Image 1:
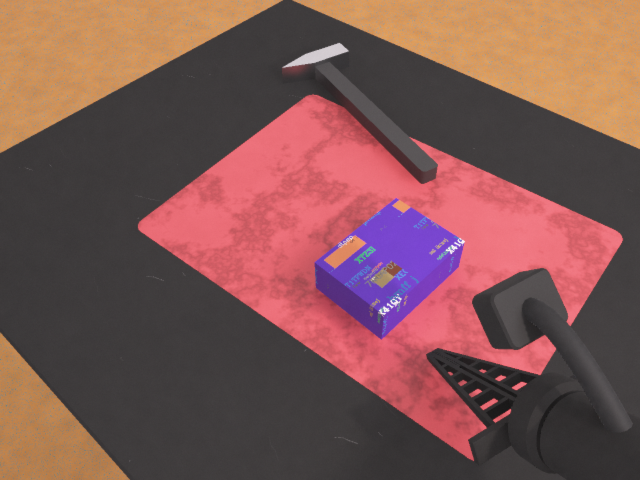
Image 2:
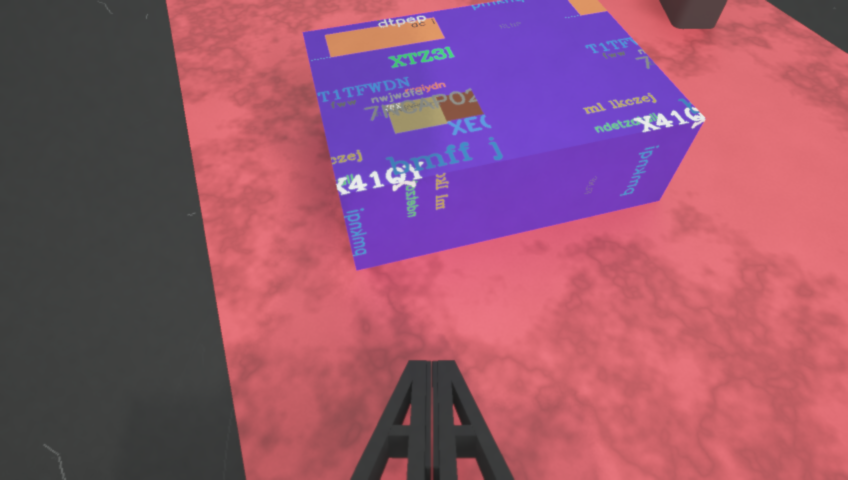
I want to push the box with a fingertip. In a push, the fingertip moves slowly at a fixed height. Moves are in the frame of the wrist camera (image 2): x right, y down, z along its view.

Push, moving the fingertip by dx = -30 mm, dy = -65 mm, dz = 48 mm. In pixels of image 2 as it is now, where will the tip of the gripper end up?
(347, 156)

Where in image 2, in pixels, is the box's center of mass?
(481, 116)

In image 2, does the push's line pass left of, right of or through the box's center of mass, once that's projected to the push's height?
Left of it

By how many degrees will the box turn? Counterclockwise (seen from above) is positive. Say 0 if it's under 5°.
-28

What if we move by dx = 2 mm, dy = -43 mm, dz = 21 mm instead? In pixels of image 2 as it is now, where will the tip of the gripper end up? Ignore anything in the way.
(438, 214)

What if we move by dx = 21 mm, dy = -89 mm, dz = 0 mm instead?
(510, 39)
